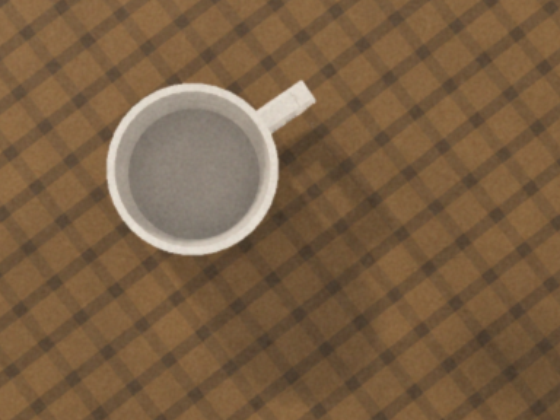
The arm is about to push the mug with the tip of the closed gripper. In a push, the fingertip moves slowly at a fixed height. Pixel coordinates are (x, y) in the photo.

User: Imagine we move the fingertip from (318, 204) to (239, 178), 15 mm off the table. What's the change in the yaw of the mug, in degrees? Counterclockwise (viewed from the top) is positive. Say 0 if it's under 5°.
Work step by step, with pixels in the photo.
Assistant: In the photo, it goes mostly left.
The center of mass is at (203, 165).
The push's line passes through the center of mass.
Pushing left, through the center of mass, slides it with almost no turn.
Answer: 0
